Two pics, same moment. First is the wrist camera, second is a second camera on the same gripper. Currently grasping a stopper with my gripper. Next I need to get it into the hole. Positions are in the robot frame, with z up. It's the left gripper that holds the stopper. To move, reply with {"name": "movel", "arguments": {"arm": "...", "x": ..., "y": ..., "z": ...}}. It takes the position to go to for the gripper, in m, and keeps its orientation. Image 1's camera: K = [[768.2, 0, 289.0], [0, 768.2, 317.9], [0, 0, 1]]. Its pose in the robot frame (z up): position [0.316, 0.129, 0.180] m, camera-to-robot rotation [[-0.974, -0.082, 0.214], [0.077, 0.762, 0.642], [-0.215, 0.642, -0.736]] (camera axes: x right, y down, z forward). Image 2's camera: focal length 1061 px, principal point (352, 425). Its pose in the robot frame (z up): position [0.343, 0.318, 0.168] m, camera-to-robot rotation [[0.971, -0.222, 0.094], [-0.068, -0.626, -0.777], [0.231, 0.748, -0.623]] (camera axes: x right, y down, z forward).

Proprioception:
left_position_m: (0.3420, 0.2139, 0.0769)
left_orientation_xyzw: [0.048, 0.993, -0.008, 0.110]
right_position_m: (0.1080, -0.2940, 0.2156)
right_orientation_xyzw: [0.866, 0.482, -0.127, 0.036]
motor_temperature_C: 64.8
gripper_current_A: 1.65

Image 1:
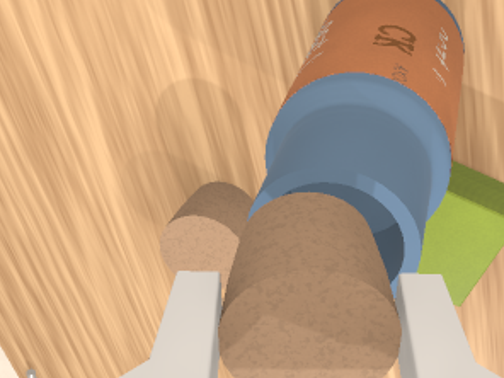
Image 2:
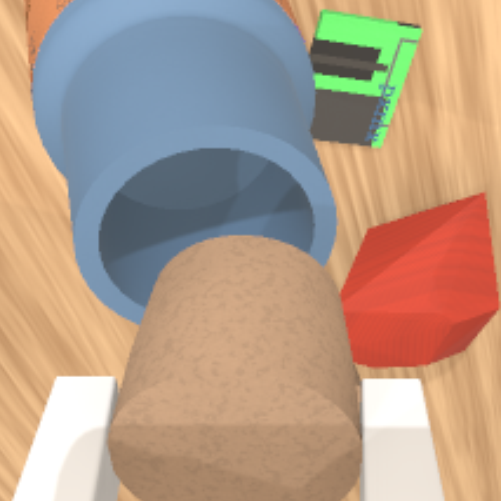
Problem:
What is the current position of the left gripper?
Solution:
(0.3420, 0.2139, 0.0769)
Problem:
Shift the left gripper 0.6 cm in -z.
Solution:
{"name": "movel", "arguments": {"arm": "left", "x": 0.3420, "y": 0.2139, "z": 0.0709}}
